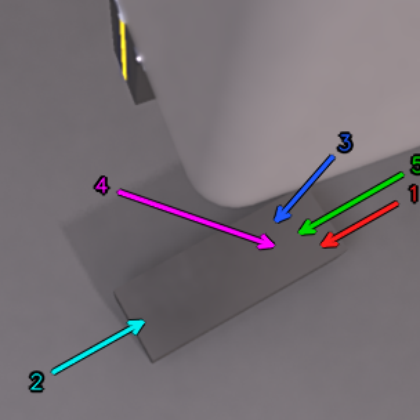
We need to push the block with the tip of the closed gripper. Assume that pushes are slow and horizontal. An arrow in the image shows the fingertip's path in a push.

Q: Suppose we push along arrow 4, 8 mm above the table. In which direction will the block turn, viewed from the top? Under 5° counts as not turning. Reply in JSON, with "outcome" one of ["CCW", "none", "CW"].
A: {"outcome": "CW"}
